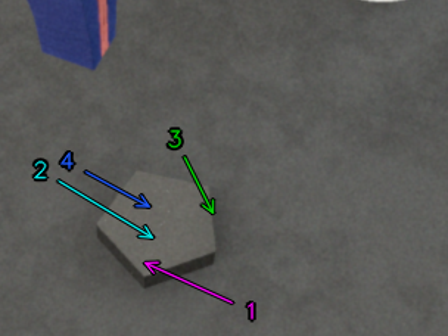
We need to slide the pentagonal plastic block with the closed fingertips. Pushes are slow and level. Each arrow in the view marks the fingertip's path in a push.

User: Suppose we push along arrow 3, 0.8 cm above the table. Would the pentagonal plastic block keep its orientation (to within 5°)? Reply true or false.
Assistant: false
